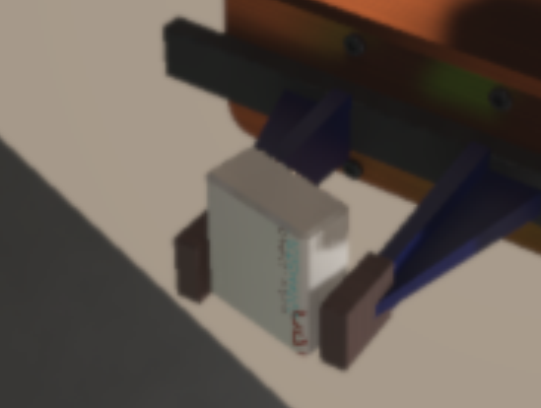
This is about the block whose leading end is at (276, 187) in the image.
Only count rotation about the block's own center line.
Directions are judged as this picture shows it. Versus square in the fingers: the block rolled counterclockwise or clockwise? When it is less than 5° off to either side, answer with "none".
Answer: Clockwise
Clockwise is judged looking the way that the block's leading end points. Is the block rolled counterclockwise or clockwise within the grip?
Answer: Counterclockwise
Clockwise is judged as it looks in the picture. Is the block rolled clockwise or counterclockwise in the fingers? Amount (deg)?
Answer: 10.2° clockwise
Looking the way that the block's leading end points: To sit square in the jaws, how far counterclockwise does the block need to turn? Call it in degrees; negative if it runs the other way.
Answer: -10.2
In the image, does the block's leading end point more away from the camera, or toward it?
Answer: Toward
